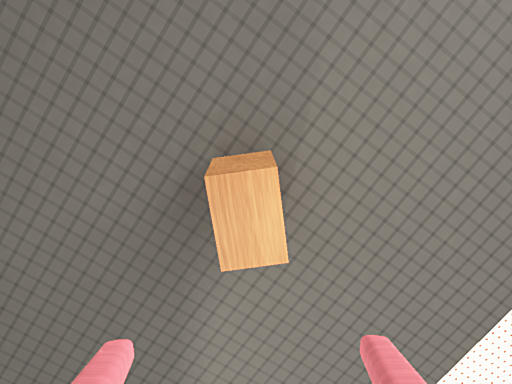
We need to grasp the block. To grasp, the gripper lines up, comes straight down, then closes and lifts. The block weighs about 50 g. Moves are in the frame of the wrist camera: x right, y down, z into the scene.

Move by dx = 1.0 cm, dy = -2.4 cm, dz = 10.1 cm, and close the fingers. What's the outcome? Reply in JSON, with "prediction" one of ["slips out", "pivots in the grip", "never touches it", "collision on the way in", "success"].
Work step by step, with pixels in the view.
Open fingertips: [213, 227] and [325, 226]
Their height above the table: 2.7 cm
Way in: clear.
The fingers overlap it by 1.9 cm from their tips.
Width at the pads: 3.7 cm
Once gripped, the pads press on it about 15° from head-on.
Weight: about 50 g
Center of mass: [247, 206], 1.1 cm horizontally from the middle of where it's gripped
The pads can hold that.
Answer: {"prediction": "success"}

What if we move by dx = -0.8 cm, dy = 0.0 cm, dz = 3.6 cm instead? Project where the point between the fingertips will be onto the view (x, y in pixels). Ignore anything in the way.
[229, 305]
